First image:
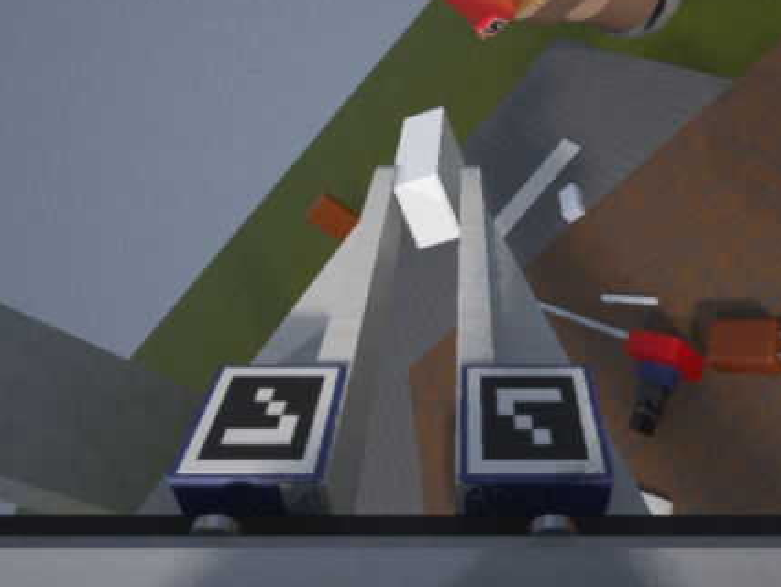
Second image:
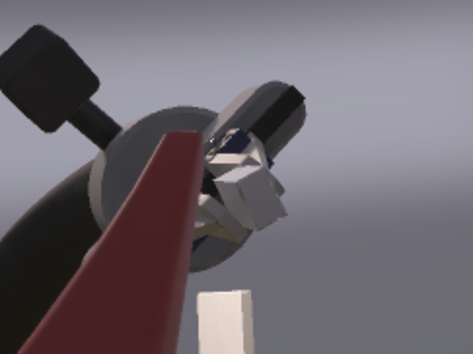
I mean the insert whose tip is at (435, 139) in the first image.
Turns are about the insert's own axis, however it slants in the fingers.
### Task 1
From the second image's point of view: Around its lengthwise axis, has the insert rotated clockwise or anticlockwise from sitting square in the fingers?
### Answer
Clockwise
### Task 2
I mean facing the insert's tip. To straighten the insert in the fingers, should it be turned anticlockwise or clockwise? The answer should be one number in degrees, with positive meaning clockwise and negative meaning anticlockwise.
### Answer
-19
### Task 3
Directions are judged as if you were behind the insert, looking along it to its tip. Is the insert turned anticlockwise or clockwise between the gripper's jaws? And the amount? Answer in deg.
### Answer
19 deg anticlockwise
